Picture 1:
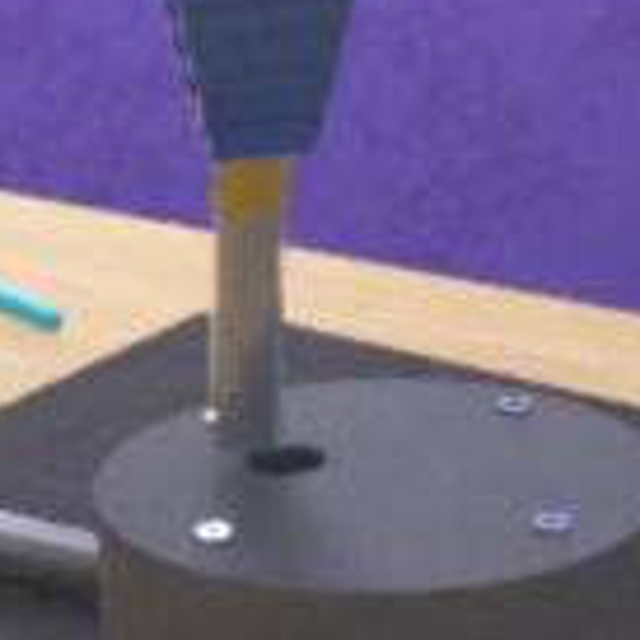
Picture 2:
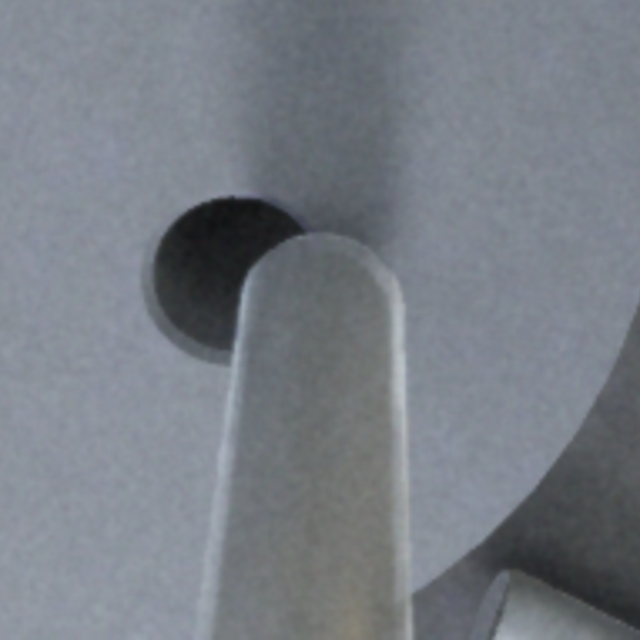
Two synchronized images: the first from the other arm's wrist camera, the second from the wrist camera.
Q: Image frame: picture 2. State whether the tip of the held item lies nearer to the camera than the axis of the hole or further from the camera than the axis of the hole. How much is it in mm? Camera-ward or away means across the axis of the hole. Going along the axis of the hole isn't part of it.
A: 0.3 mm nearer
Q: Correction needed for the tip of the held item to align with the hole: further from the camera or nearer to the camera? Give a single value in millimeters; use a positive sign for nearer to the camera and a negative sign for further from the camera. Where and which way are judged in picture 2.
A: -0.3
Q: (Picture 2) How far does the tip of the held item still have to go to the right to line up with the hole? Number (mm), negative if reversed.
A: -5.2
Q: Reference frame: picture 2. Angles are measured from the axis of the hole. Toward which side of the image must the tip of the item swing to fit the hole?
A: Left
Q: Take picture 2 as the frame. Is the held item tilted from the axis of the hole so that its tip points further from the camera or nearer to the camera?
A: nearer
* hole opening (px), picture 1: (286, 459)
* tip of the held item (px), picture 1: (245, 444)
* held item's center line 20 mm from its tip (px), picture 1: (248, 293)
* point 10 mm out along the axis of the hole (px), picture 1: (284, 387)
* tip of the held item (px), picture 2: (322, 296)
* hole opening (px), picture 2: (235, 279)
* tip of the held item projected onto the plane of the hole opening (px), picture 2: (321, 275)
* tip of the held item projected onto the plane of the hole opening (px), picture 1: (246, 463)
